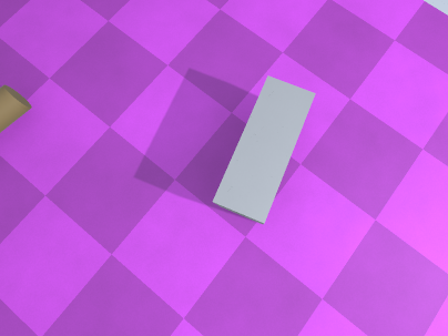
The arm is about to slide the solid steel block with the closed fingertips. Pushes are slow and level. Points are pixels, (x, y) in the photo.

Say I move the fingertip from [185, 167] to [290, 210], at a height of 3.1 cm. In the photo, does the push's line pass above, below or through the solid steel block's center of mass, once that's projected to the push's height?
Below it

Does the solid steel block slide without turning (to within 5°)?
No
